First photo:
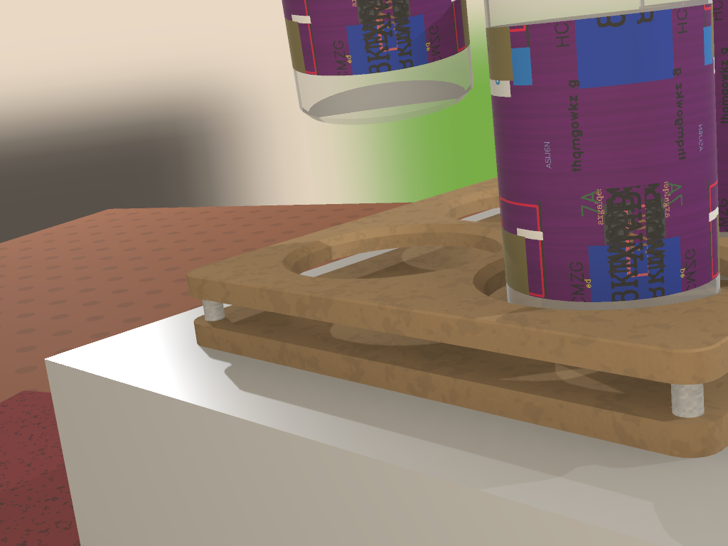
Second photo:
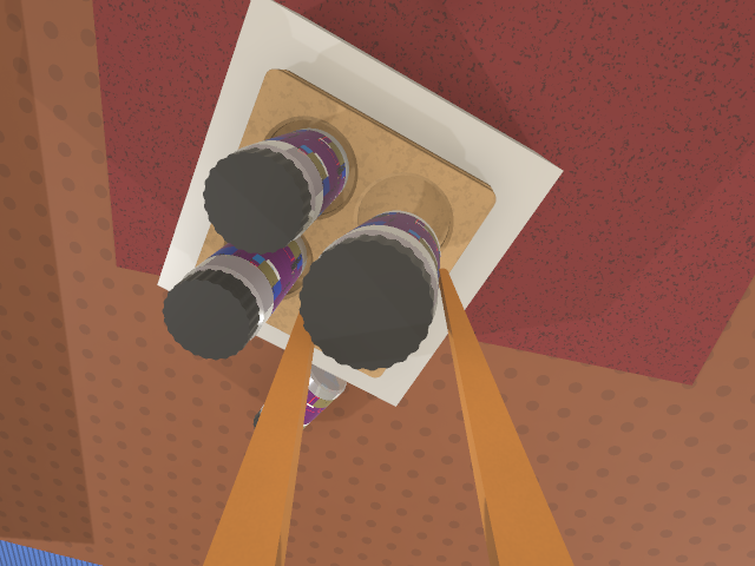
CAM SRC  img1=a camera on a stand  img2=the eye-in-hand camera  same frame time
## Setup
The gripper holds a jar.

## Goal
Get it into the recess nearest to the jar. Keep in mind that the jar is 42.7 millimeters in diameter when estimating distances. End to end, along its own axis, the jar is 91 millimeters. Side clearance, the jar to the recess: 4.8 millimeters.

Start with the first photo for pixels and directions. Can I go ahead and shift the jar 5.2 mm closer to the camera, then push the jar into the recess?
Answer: No. Swing the jar's tail end 10 degrees farther from the camera, pivoting on its leading end. Then make that move, and guide it straight in.
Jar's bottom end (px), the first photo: (386, 101)
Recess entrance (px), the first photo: (395, 248)
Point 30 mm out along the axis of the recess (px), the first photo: (382, 127)
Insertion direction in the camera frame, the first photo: [0.11, 0.97, 0.24]
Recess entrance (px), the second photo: (402, 223)
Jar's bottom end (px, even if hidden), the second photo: (396, 253)
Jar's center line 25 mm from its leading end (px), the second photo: (390, 263)
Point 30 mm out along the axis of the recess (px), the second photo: (398, 239)
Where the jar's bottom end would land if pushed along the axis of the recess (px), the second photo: (402, 232)
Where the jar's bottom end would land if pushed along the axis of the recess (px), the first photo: (401, 243)

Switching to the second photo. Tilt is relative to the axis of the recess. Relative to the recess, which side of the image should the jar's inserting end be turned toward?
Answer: Left

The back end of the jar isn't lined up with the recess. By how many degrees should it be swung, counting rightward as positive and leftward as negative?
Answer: +3°
